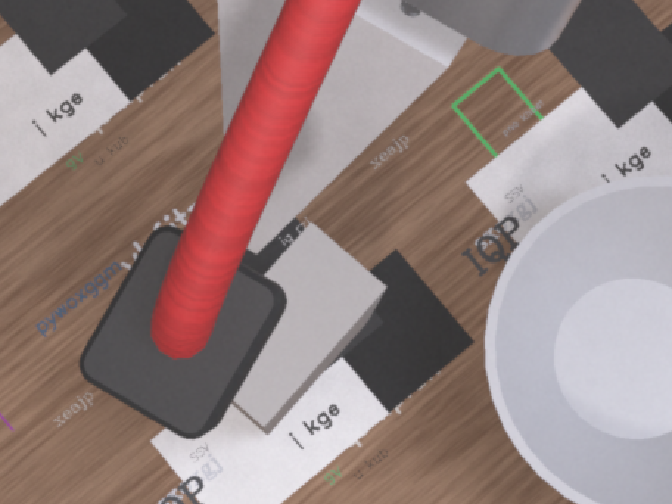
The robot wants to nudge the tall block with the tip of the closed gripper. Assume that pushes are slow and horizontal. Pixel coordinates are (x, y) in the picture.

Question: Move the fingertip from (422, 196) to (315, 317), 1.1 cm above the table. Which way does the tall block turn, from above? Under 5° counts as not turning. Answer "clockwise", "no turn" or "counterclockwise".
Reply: no turn
